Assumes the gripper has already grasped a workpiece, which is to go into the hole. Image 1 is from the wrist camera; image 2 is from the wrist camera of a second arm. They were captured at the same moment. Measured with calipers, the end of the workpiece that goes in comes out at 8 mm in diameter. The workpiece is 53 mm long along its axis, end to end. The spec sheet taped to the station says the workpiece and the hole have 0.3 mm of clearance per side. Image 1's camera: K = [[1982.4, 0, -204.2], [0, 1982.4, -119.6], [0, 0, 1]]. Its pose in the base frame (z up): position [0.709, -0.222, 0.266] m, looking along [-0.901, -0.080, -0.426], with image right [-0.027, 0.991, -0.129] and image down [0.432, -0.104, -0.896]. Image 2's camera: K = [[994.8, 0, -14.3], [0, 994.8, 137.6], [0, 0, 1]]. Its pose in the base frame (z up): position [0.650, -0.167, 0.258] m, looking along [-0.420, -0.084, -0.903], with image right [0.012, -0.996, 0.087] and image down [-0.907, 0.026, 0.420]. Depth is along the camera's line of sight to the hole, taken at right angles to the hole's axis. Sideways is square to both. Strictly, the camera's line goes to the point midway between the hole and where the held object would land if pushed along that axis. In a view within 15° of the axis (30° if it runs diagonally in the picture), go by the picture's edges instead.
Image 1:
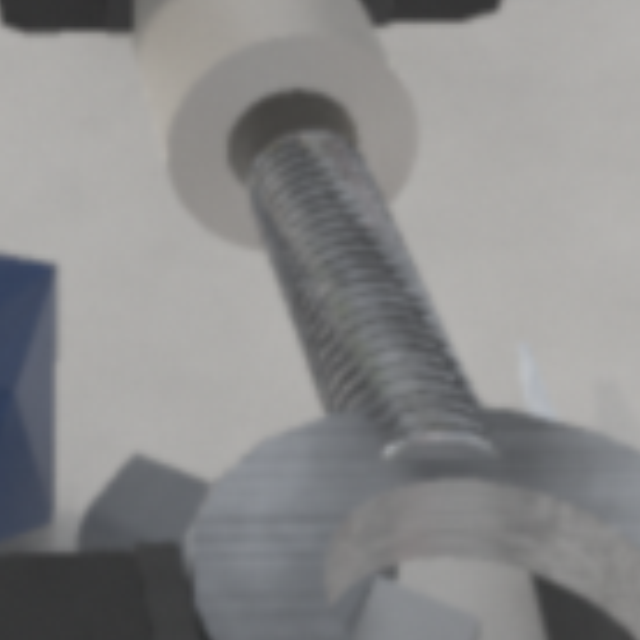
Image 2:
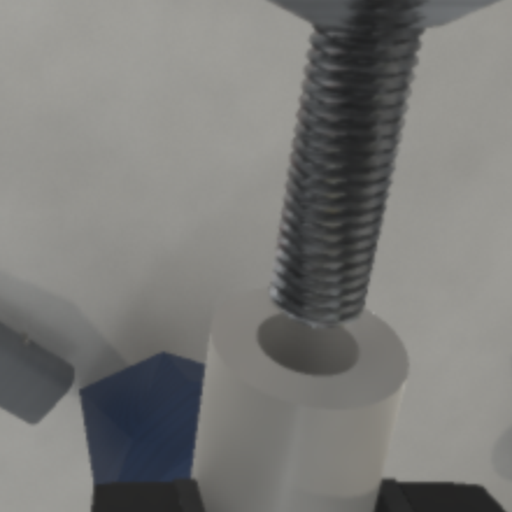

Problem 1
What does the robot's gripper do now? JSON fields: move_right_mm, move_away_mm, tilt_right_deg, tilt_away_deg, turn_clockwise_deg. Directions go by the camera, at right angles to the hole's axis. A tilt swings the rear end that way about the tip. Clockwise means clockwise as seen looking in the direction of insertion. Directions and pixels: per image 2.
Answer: {"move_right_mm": 0.0, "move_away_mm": 0.0, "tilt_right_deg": 0, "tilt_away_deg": 0, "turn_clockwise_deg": 0}
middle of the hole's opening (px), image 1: (292, 146)
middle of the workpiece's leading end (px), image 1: (306, 181)
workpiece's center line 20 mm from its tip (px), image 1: (387, 374)
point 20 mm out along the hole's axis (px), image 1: (367, 326)
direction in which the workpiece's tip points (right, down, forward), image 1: [0.02, -0.39, 0.92]
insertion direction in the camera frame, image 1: [0.02, -0.39, 0.92]
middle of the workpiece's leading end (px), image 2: (315, 301)
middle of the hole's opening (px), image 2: (307, 342)
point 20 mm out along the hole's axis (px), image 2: (345, 139)
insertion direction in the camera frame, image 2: [0.00, 0.89, 0.46]
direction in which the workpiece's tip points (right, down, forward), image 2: [0.00, 0.89, 0.46]
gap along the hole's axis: 4.4 mm
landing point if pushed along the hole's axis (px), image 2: (307, 342)
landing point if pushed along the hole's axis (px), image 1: (292, 146)
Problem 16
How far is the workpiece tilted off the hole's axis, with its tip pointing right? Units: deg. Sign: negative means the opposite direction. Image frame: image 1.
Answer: 0
